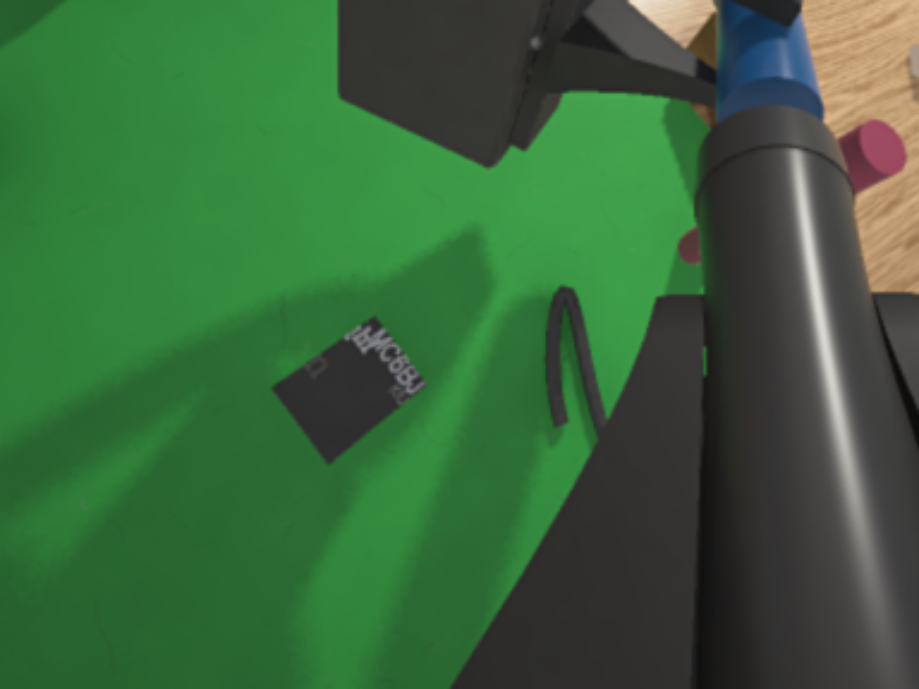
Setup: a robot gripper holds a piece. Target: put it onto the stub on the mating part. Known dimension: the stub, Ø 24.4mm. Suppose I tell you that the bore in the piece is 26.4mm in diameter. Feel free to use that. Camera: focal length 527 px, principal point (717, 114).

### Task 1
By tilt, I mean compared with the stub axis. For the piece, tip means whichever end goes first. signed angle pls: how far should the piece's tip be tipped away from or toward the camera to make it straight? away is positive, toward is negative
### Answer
-9°
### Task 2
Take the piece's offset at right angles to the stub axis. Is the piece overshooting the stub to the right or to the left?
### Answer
left
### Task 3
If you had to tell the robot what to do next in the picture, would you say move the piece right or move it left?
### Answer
I'd say move it right.
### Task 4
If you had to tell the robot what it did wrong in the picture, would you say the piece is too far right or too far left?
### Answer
I'd say it's too far left.
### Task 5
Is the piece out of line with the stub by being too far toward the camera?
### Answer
Yes
